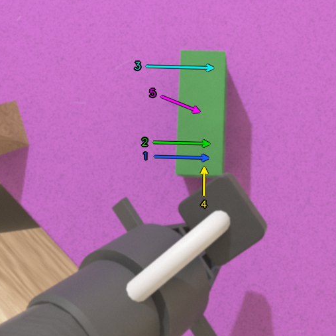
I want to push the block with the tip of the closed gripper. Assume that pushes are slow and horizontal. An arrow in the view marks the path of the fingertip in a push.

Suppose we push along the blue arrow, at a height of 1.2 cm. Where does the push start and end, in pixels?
From (154, 156) to (207, 157)

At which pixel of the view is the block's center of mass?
(203, 116)

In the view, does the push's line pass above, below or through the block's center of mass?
Below it

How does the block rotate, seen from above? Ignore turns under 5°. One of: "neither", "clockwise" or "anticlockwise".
anticlockwise
